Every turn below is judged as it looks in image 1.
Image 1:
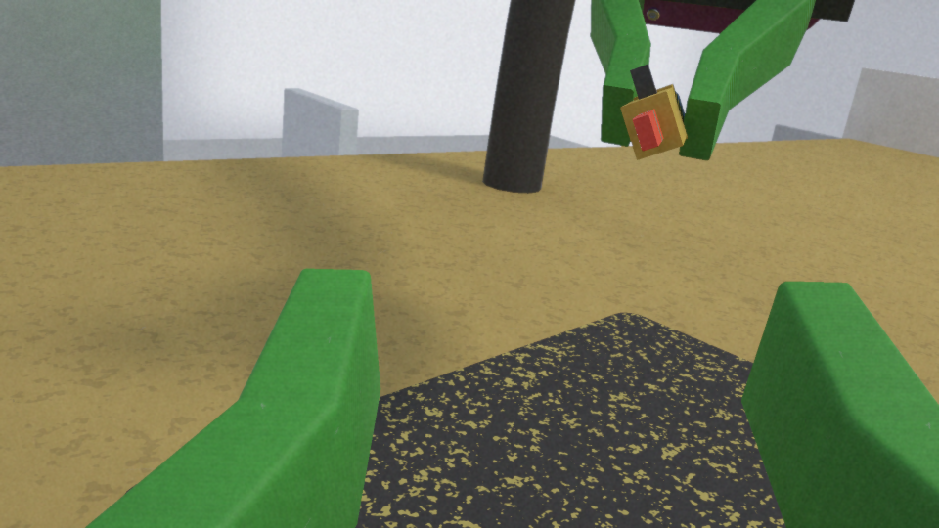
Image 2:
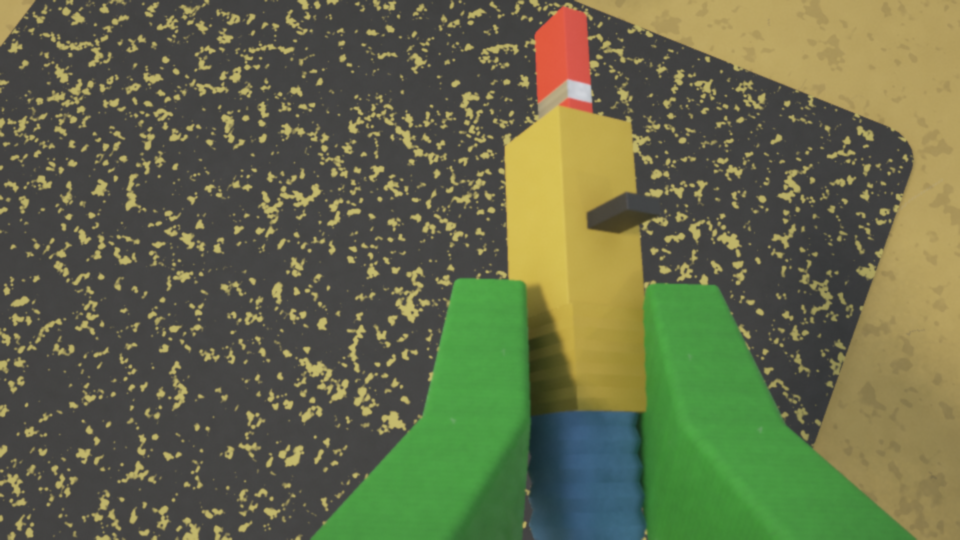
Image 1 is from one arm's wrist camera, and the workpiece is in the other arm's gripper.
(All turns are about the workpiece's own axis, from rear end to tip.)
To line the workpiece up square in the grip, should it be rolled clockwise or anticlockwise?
Clockwise
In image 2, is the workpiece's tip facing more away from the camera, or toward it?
Away
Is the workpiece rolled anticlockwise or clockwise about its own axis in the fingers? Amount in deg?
28° anticlockwise
